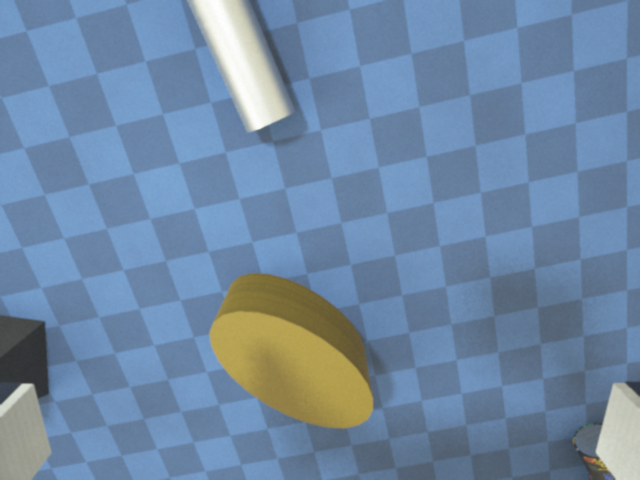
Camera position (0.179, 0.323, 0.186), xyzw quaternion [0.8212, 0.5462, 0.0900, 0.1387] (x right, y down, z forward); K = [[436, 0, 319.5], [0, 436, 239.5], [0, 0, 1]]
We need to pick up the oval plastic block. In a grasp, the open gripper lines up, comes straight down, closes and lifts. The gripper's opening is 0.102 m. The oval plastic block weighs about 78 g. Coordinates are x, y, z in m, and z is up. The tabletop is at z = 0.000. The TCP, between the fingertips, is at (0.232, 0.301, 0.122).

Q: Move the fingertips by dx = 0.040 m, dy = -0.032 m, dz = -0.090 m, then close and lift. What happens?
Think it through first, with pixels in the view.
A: Open fingertips: (165, 359) and (410, 359)
Their height above the table: 0.031 m
Way in: clear.
The fingers overlap it by 0.006 m from their tips.
Width at the pads: 0.059 m
Once gripped, the pads press on it about 10° from head-on.
Weight: about 78 g
Center of mass: (296, 347), 0.003 m horizontally from the middle of where it's gripped
The pads can hold that.
Answer: It's held firmly, and lifts cleanly.

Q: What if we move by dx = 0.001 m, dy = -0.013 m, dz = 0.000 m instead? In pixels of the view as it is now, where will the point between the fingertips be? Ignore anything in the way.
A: (260, 442)

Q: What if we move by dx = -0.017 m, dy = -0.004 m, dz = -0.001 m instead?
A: (265, 345)

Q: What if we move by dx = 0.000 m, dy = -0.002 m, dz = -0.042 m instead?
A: (317, 310)
